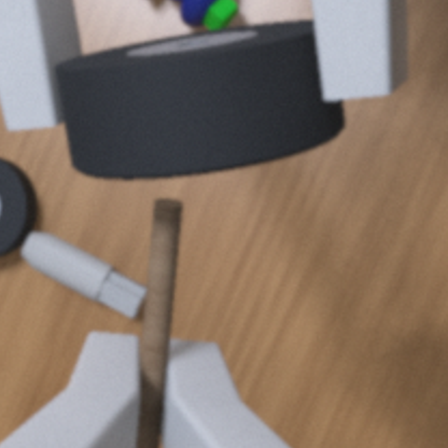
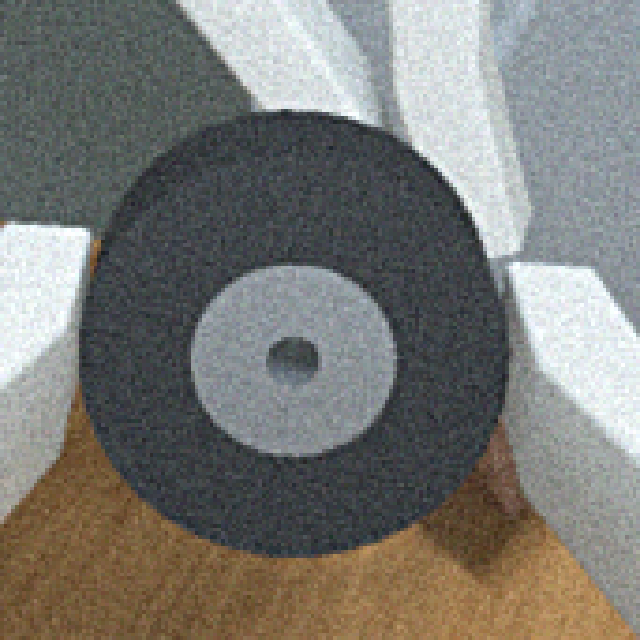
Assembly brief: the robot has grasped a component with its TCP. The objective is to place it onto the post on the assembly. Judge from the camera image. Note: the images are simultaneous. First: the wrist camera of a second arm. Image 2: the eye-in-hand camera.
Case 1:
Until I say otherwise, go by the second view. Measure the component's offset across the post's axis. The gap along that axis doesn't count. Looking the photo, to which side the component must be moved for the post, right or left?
Right
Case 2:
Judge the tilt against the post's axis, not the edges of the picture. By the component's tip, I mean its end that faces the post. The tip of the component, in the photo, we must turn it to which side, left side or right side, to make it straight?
right
